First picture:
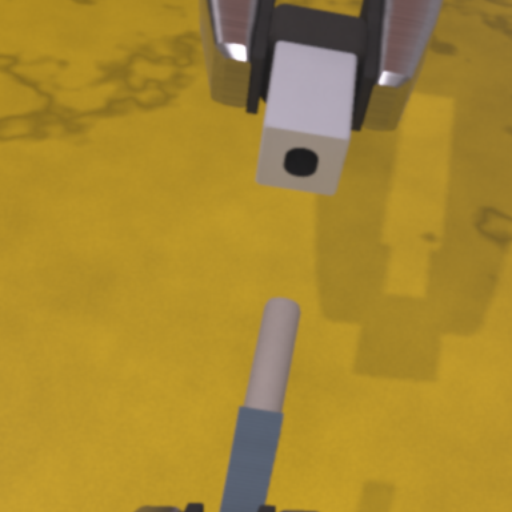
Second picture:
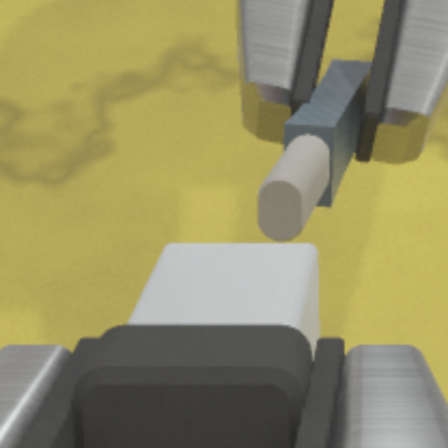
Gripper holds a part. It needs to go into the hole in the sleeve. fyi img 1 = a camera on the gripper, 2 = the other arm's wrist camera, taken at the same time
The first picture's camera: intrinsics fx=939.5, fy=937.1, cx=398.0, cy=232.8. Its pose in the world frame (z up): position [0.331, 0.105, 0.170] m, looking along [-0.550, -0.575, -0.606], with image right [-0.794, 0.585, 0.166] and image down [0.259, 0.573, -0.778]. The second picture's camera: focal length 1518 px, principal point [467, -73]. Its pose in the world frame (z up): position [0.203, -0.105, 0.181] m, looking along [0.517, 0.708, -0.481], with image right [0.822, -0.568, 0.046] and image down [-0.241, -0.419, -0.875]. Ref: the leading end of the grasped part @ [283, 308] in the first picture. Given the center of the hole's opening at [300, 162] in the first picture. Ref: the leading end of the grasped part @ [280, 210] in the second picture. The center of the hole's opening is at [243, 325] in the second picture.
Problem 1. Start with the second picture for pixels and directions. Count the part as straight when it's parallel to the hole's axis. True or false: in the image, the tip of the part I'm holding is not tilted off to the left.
False
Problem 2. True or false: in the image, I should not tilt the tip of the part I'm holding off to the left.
True
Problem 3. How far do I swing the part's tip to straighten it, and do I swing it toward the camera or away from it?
3°, away from the camera
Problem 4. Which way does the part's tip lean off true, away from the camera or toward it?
Toward
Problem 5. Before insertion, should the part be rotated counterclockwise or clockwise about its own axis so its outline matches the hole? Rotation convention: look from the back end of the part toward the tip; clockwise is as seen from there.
Clockwise
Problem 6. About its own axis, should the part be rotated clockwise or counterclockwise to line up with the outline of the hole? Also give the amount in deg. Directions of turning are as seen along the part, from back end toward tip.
Clockwise, 3 degrees
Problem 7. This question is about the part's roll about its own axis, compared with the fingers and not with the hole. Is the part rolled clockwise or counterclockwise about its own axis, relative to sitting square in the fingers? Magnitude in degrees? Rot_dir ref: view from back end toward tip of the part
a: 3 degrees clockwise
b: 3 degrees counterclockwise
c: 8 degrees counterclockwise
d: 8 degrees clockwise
d
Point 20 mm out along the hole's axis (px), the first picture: [289, 258]
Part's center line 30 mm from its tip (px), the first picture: [245, 498]
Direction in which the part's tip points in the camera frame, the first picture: [0.12, -0.85, 0.51]
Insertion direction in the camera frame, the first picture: [0.04, -0.82, 0.57]
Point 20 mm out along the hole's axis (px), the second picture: [269, 242]
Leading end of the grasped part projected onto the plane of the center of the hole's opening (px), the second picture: [243, 325]
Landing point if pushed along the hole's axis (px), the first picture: [301, 162]
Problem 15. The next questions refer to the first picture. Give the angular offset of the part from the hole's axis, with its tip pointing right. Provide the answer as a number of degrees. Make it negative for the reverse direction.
+4
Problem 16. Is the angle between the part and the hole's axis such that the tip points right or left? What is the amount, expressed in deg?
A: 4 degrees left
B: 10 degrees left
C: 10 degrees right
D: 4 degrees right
D
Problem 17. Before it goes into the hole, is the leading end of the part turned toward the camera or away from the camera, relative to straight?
toward
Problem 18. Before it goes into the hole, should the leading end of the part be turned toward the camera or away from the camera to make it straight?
away
